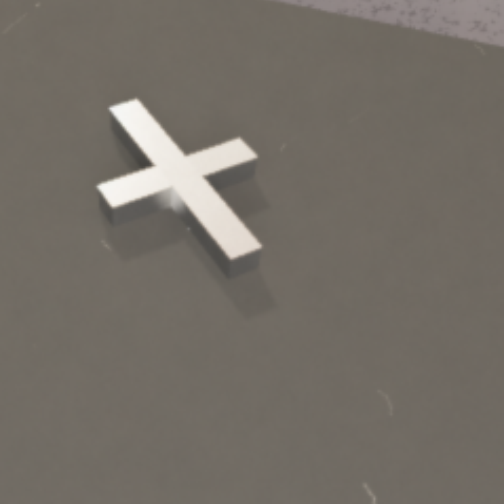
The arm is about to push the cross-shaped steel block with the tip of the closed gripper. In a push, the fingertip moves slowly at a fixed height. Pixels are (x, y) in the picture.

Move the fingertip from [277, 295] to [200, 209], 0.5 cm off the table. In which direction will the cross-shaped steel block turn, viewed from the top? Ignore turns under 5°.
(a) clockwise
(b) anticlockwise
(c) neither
c
